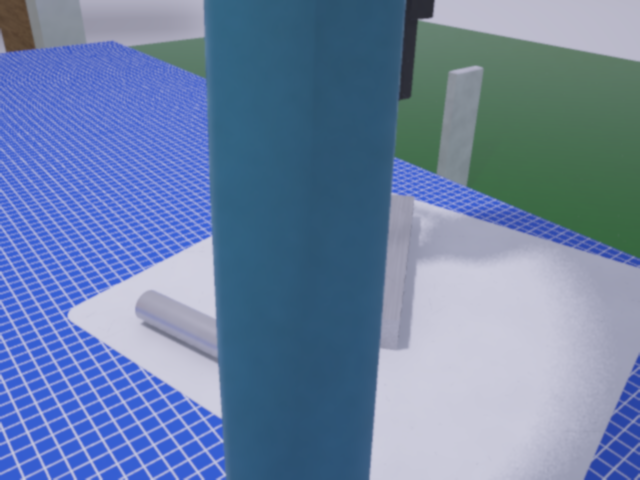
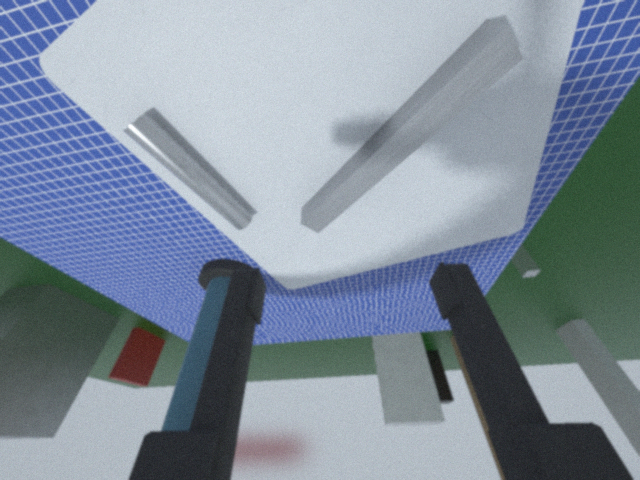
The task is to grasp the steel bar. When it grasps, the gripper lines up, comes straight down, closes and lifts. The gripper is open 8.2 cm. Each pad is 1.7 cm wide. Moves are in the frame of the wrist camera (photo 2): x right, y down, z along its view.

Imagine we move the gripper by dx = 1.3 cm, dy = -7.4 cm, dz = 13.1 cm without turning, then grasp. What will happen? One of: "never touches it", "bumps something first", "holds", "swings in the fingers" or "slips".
swings in the fingers
